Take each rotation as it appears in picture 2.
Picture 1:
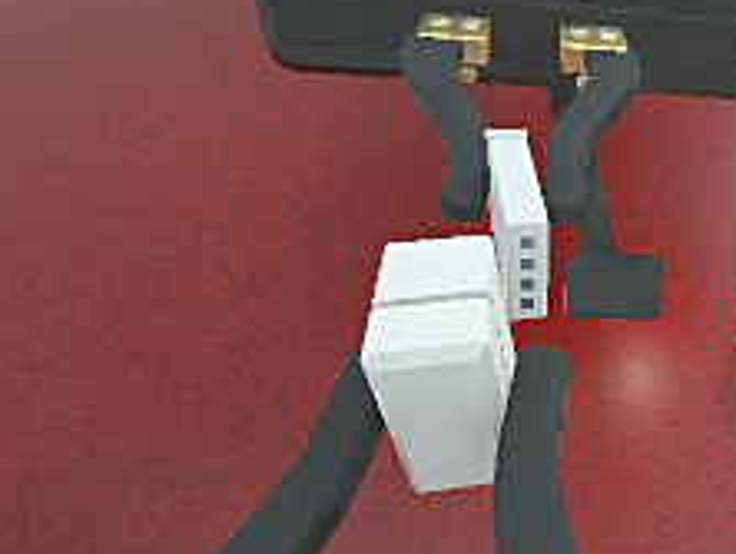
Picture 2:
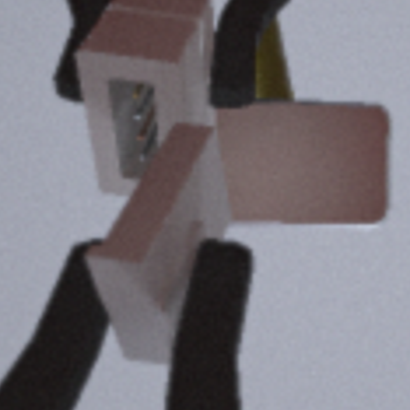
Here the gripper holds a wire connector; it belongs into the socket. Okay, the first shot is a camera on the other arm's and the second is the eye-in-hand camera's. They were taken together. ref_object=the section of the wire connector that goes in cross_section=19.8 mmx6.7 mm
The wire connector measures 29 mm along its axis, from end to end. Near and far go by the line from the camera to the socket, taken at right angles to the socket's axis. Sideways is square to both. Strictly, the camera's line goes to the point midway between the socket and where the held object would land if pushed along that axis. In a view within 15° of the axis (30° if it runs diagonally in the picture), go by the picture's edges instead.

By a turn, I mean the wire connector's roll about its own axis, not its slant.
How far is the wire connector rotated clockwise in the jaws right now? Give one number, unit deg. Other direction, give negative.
0
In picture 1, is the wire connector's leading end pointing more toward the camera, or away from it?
toward
